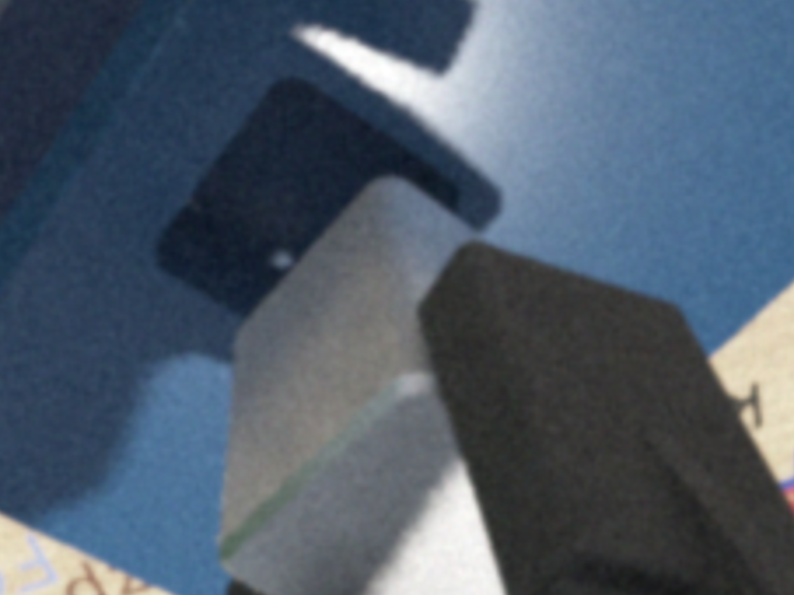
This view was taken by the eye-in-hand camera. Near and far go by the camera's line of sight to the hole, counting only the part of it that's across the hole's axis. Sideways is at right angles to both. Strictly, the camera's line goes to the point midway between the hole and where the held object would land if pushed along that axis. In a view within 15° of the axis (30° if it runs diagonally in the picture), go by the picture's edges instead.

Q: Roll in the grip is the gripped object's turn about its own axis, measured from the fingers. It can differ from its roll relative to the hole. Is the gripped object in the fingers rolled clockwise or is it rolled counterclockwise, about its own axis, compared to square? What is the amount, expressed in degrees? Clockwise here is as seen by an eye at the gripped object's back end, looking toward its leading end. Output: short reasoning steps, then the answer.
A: Across its leading end, its midline runs from [323, 394] to [476, 241]
Square in the fingers, that would run from [343, 404] to [454, 229]
So it's rolled about 13° clockwise
Answer: 13 degrees clockwise

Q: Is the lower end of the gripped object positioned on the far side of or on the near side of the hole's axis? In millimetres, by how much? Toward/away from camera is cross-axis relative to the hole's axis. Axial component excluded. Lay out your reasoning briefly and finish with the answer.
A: Leading end at [395, 321], hole at [305, 227]
Gap along the axis ≈ 15.0 mm
Pushed straight in, it lands at [371, 265]
Its miss has a component of 60.9 px to the far side
Scale that way ≈ 6.6 px/mm
Offset = 60.9 / 6.6 = 9.2 mm
Answer: 9.2 mm to the far side

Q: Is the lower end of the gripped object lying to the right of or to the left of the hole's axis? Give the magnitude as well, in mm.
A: 6.1 mm right
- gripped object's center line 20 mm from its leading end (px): [407, 415]
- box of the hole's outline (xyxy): [143, 65, 472, 364]
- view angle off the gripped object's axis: 31 degrees
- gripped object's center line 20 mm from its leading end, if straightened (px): [435, 413]
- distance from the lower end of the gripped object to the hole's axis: 11.0 mm
